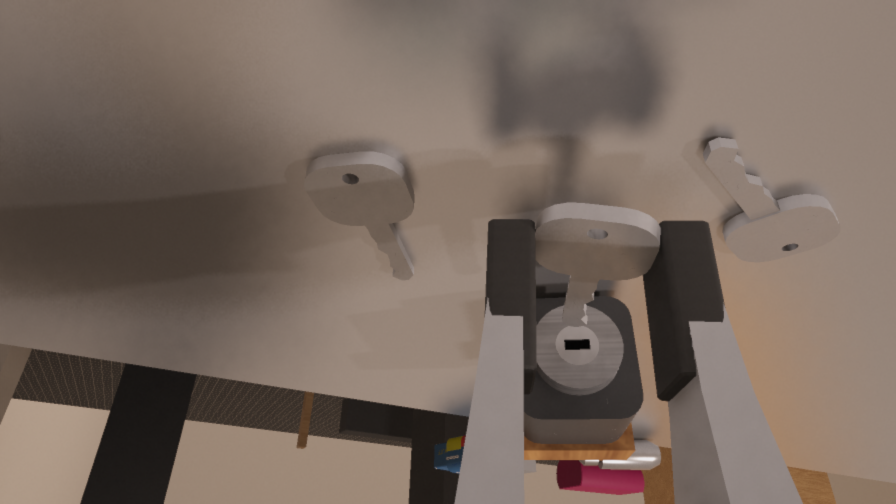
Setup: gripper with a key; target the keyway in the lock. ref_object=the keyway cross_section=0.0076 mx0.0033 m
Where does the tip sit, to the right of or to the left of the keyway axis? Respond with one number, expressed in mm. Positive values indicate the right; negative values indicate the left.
-2
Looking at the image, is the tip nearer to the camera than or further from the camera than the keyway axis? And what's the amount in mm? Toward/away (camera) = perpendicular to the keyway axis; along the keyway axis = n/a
further, 1 mm
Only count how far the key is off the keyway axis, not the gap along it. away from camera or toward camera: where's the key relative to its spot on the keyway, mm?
away from camera, 1 mm
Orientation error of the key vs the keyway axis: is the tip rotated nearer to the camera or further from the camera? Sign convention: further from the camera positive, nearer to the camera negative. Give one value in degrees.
+1.3
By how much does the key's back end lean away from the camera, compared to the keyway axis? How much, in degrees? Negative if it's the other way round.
-1.3
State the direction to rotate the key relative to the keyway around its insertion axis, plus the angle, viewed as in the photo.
counterclockwise, 11.0°
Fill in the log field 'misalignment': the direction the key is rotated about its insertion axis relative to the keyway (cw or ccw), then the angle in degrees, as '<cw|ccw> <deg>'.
cw 11.0
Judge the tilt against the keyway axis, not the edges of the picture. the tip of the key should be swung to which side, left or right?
right
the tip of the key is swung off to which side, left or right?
left
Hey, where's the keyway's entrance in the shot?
x=577, y=344
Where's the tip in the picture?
x=573, y=322
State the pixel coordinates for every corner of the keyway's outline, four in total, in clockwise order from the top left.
x=564, y=339, x=589, y=339, x=590, y=349, x=564, y=350
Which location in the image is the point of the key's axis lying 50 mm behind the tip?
x=596, y=232
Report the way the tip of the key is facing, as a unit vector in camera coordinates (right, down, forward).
[0.12, 0.46, 0.88]
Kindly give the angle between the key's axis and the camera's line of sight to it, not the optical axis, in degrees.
21.9 degrees
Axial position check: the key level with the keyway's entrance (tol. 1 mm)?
no
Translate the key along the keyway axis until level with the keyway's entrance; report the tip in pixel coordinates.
x=570, y=339
